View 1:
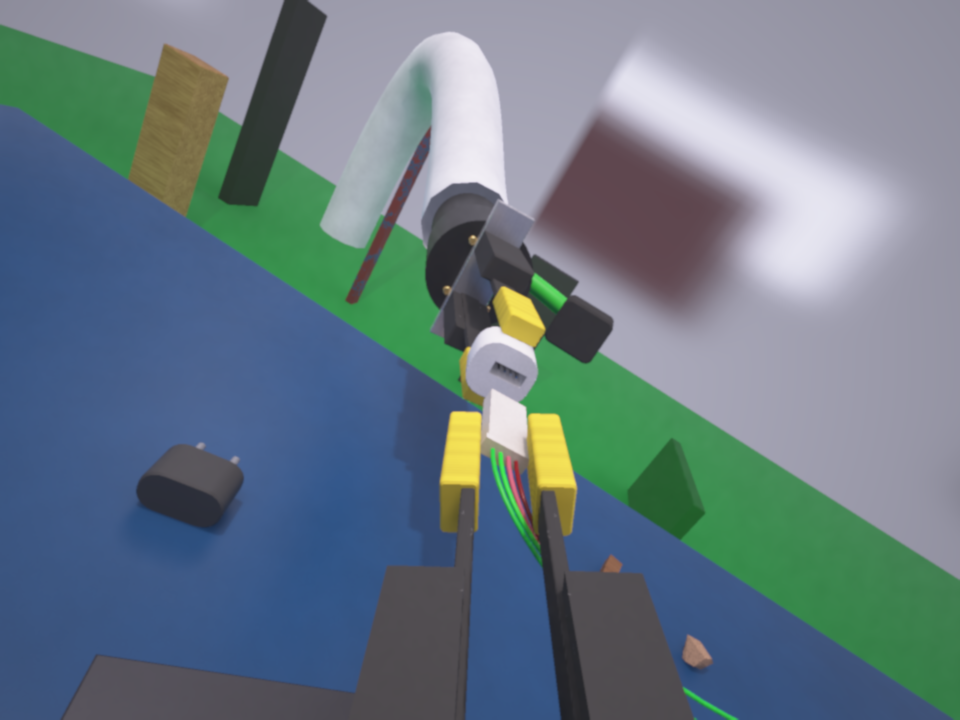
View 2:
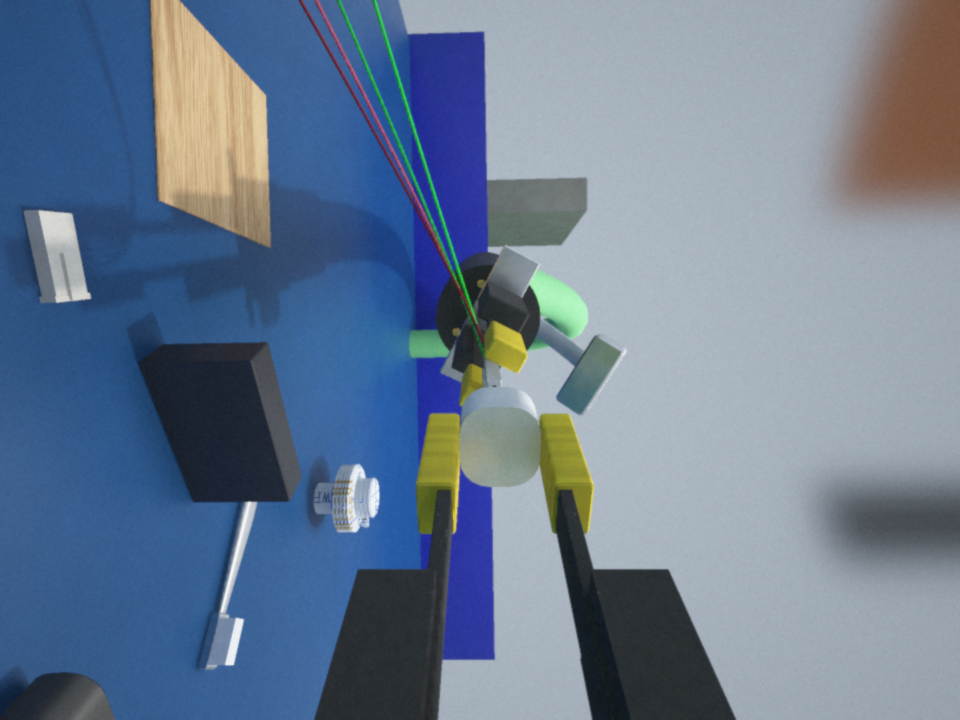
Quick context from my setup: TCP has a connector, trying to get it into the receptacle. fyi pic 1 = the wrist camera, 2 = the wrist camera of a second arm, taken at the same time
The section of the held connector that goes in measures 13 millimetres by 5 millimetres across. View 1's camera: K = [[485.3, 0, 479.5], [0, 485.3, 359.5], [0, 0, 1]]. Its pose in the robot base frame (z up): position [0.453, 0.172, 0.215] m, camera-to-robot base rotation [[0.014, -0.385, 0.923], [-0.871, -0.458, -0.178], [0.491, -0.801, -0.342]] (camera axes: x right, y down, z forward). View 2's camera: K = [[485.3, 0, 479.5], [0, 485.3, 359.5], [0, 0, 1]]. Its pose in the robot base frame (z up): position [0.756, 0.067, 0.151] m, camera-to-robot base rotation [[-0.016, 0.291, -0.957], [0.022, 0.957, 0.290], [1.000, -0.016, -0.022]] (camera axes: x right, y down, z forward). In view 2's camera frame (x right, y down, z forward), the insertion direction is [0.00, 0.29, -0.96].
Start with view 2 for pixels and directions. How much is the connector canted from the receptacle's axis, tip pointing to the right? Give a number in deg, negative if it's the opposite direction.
1
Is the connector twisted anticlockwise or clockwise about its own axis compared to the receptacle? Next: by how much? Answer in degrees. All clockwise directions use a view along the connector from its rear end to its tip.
Clockwise, 3°
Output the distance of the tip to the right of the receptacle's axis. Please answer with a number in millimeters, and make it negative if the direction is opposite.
-1.5
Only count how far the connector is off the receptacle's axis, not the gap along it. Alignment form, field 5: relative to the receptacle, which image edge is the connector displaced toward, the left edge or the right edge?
Left edge
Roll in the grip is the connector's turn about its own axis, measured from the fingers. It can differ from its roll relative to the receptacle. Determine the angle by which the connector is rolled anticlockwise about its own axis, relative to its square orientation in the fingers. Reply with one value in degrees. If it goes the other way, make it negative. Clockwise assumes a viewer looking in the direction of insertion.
-30
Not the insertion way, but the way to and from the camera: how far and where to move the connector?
1.0 mm closer to the camera
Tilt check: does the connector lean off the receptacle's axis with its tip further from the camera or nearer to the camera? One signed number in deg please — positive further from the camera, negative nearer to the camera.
-1
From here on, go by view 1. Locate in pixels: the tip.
(504, 403)
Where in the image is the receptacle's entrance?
(507, 374)
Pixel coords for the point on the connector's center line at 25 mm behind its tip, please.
(504, 445)
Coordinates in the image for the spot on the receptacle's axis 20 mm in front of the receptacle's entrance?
(509, 400)
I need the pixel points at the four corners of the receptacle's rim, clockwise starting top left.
(495, 361), (527, 376), (519, 388), (488, 372)
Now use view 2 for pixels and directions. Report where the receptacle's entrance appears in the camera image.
(501, 417)
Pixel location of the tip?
(495, 397)
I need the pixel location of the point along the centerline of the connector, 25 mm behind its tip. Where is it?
(492, 375)
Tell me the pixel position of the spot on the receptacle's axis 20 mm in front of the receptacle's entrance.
(498, 394)
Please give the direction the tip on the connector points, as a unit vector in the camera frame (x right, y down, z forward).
[0.02, 0.27, -0.96]
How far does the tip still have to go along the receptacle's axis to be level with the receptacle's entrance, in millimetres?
20.6 mm
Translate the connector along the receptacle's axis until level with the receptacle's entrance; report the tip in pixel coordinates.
(496, 421)
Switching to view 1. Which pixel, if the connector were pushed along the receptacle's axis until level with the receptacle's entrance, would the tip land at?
(503, 376)
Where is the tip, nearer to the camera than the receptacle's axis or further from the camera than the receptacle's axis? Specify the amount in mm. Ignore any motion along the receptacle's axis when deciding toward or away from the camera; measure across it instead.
Further, 0.5 mm
